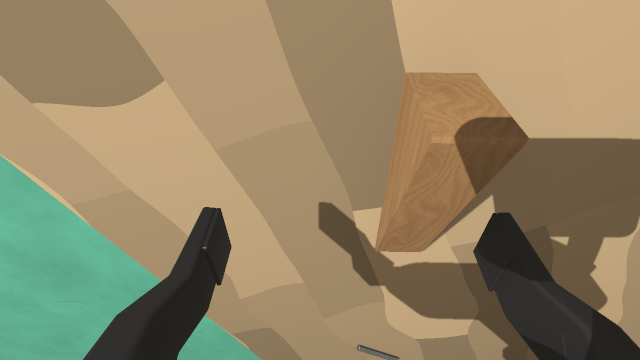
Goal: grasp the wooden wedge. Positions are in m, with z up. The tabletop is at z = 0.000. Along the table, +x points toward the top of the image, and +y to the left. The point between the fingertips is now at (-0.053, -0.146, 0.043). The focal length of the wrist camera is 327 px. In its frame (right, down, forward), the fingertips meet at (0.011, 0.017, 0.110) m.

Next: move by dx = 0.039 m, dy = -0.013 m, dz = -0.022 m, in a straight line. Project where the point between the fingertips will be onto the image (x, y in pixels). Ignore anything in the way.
(398, 93)

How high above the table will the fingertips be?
0.021 m

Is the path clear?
Yes

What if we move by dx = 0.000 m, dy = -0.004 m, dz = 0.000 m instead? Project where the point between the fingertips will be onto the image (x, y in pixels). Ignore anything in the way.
(364, 230)

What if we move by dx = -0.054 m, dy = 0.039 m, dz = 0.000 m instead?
(259, 306)

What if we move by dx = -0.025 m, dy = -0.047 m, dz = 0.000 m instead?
(470, 274)

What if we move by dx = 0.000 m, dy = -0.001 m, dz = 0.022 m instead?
(361, 290)

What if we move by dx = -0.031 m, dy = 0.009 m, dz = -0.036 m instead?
(325, 214)
